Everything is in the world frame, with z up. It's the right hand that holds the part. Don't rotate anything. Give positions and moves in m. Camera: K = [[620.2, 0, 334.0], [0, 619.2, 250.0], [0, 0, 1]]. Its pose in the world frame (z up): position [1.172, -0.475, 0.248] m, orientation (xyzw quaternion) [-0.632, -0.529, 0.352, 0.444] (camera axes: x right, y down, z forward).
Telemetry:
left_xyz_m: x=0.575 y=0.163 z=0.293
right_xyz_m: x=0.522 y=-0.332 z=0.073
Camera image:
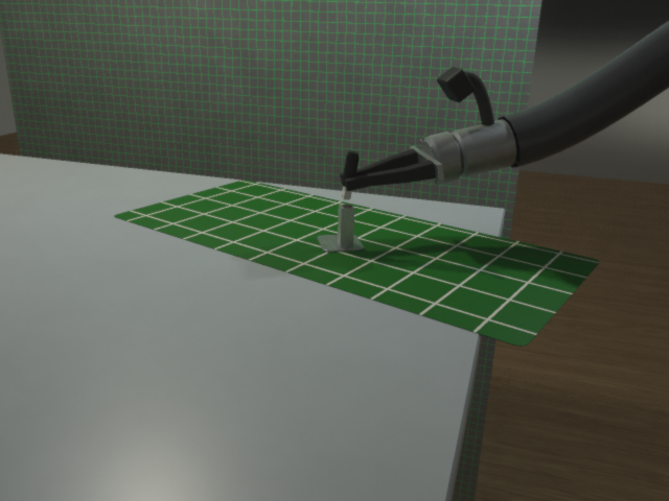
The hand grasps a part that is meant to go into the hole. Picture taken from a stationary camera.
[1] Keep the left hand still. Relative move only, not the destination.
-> x=0.000 y=0.000 z=0.000
